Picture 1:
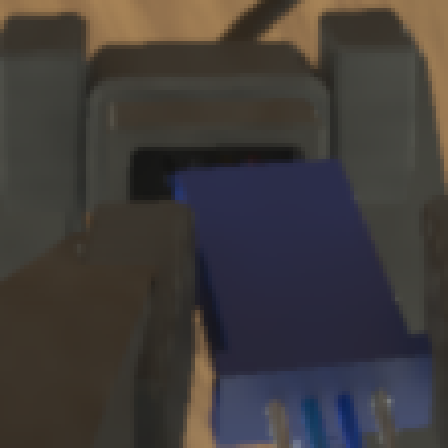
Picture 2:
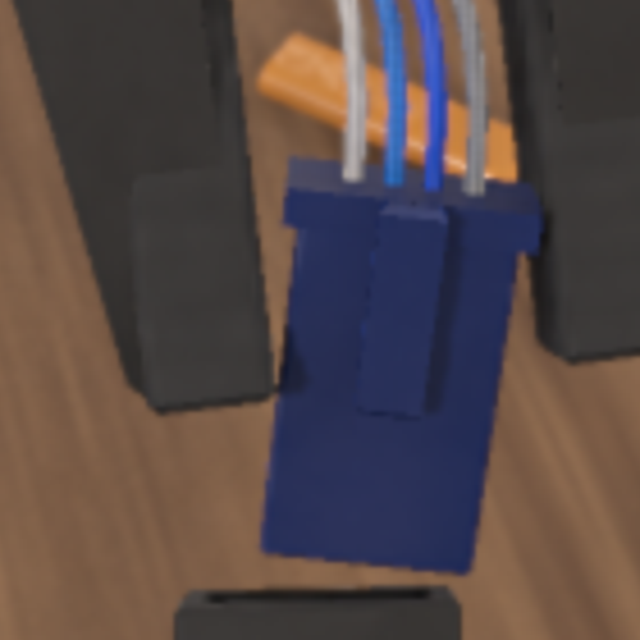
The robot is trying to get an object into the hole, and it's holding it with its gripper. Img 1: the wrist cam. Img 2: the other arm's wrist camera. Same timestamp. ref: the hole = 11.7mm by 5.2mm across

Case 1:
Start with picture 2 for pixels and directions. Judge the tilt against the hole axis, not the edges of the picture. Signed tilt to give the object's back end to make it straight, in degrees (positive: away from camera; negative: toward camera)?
+22.9°
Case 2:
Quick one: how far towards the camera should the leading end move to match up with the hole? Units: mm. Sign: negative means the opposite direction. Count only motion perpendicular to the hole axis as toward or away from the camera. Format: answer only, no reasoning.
+0.1
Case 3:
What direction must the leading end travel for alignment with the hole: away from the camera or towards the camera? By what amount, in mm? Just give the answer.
towards, 0.1 mm
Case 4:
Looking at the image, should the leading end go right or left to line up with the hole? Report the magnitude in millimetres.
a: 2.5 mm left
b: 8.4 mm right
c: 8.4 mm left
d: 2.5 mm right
a
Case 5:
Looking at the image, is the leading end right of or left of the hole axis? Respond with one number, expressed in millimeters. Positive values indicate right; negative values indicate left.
+2.5
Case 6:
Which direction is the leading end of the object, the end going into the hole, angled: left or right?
left
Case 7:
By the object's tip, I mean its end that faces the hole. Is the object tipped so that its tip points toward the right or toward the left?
Its tip points toward the left.
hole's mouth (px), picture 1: [217, 185]
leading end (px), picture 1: [257, 190]
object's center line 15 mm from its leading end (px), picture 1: [307, 343]
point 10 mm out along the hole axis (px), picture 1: [227, 221]
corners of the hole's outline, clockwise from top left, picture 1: [129, 147], [305, 143], [304, 222], [128, 227]
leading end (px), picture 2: [365, 547]
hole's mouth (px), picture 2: [318, 594]
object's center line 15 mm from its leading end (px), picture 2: [401, 279]
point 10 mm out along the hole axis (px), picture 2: [315, 400]
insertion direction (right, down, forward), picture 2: [0.02, 1.00, -0.09]
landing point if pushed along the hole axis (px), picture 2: [366, 593]
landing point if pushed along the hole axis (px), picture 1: [254, 182]
